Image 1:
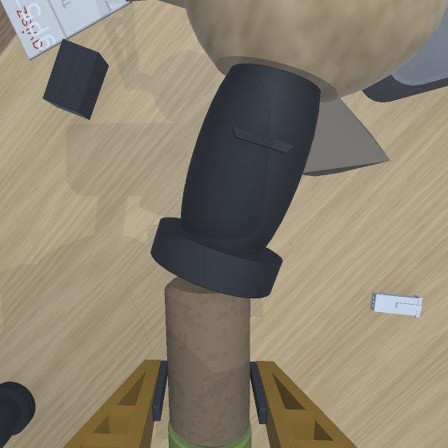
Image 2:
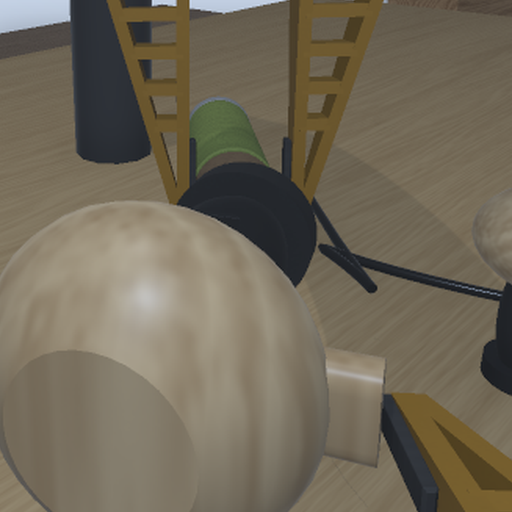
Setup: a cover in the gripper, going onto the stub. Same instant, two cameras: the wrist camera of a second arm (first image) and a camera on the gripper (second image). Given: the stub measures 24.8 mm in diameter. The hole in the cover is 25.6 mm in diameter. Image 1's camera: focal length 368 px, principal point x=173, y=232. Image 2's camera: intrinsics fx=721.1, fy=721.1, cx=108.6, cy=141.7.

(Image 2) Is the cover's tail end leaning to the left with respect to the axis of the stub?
yes

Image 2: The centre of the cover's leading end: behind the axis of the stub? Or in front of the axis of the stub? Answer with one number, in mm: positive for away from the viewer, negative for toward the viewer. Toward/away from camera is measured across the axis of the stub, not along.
-6.9
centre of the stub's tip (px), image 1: x=206, y=281
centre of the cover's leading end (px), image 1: x=209, y=269
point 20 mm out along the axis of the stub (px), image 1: x=205, y=213
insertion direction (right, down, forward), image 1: [0.03, 0.98, 0.18]
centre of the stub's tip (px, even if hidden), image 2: x=248, y=244
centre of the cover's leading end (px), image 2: x=247, y=227
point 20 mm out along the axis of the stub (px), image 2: x=256, y=279
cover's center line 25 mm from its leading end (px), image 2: x=219, y=267
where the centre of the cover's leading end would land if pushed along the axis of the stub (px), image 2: x=244, y=219
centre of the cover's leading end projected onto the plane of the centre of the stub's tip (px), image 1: x=210, y=289

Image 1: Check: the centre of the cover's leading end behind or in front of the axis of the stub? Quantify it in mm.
6.9 mm in front

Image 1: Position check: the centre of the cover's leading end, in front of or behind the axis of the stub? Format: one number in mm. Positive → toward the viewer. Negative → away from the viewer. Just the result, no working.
6.9
